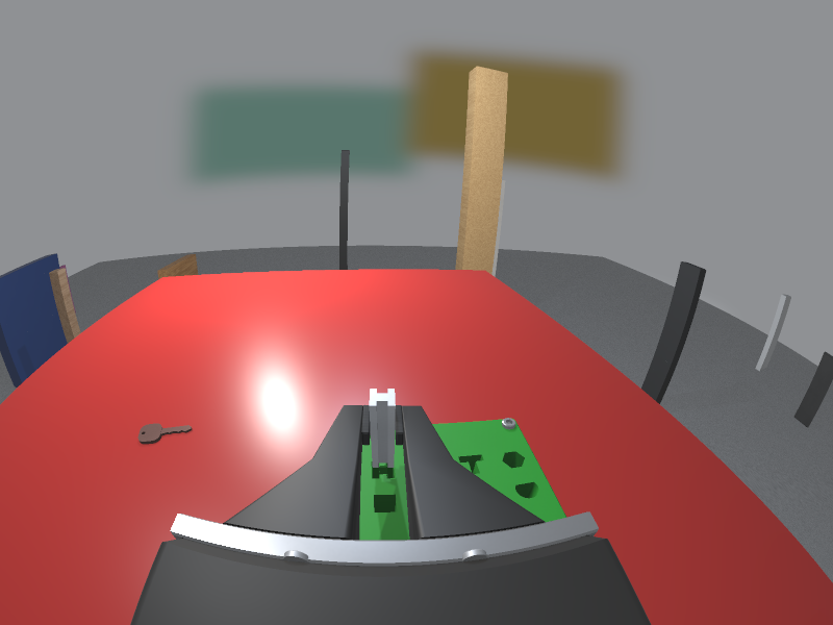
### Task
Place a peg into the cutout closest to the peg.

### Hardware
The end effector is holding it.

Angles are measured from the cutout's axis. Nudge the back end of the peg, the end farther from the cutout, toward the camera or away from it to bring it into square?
Away from it
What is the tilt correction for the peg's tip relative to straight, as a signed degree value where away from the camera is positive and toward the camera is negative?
-6°
